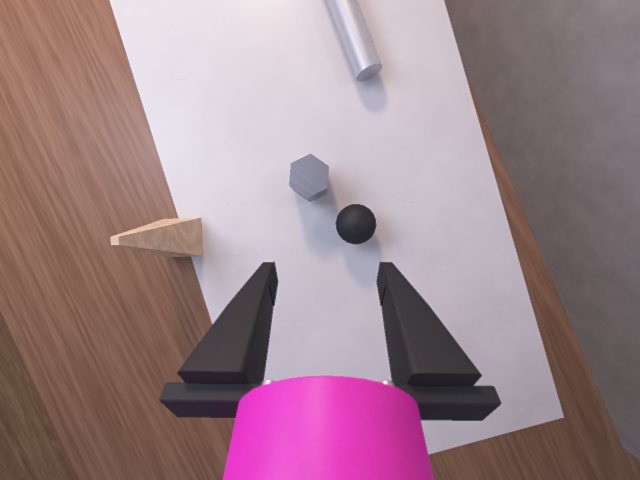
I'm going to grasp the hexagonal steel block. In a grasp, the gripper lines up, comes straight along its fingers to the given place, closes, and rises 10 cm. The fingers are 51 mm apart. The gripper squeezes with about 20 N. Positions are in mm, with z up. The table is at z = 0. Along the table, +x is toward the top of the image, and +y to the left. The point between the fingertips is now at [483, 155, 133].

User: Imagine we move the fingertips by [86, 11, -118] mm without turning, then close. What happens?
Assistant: It's held firmly, and lifts cleanly.

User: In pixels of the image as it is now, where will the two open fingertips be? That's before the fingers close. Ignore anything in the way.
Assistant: [287, 159] and [342, 158]

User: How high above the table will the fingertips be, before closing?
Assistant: 15 mm
